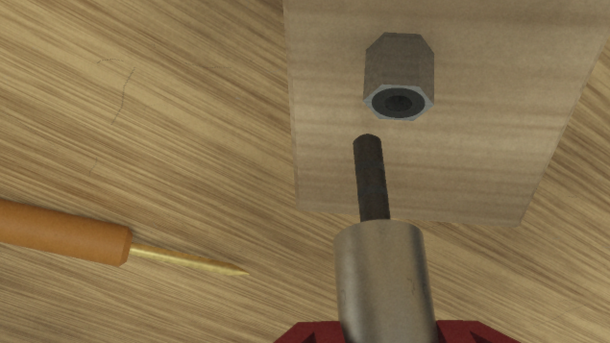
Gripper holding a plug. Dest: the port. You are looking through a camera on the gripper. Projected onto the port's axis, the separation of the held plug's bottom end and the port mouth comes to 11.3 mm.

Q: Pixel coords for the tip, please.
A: (366, 139)

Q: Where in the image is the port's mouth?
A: (398, 103)

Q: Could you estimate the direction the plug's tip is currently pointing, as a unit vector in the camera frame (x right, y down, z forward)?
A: [-0.01, -0.81, 0.58]

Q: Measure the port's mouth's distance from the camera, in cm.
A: 11.2 cm

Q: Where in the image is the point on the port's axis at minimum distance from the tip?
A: (395, 173)

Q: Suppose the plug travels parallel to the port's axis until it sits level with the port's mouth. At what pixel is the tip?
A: (370, 66)

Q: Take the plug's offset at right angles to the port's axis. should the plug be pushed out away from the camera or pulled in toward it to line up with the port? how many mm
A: pushed out away from the camera, 8.2 mm

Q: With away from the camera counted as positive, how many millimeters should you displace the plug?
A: 8.2 mm

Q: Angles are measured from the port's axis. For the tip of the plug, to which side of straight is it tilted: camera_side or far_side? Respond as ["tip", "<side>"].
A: ["tip", "far_side"]

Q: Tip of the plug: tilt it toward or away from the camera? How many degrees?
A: Toward, 2°

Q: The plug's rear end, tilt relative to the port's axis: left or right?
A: right

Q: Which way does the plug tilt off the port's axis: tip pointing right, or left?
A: left

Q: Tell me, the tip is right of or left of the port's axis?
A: left
